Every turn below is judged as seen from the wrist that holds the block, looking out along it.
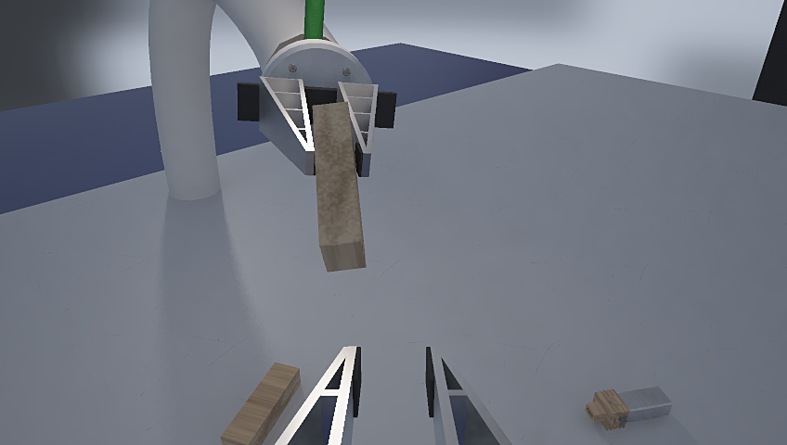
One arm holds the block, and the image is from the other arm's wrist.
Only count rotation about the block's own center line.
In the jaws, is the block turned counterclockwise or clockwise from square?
Clockwise

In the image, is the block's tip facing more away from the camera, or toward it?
Toward
